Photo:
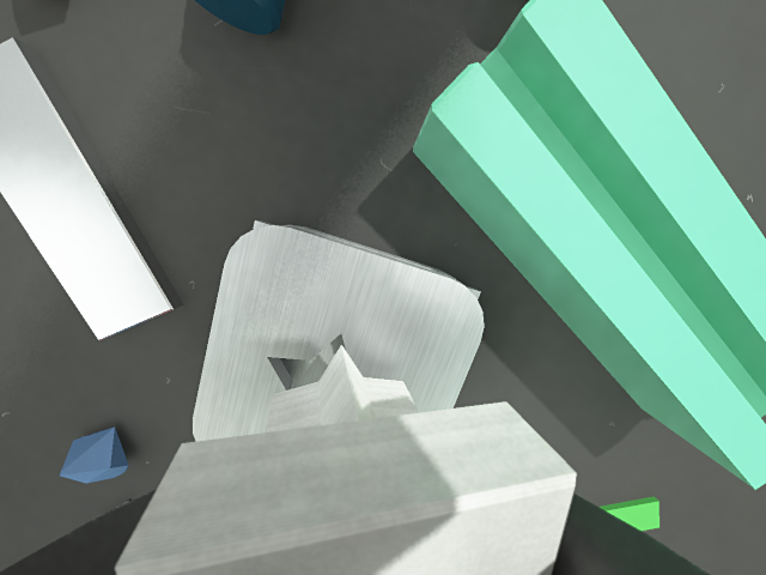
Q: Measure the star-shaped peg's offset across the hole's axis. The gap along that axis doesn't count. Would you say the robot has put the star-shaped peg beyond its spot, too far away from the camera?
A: No
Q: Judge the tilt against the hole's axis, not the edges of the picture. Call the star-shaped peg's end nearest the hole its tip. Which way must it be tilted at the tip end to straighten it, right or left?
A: right
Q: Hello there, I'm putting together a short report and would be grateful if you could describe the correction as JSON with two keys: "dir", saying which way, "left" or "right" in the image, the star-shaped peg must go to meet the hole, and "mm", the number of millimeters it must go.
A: {"dir": "left", "mm": 7.1}
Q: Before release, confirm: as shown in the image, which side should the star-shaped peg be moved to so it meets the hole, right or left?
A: Left
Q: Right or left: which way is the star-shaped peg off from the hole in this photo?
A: It's off to the right.
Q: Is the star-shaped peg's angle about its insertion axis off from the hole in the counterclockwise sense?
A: Yes.
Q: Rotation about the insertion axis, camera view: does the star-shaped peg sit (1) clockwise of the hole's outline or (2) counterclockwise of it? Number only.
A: 2
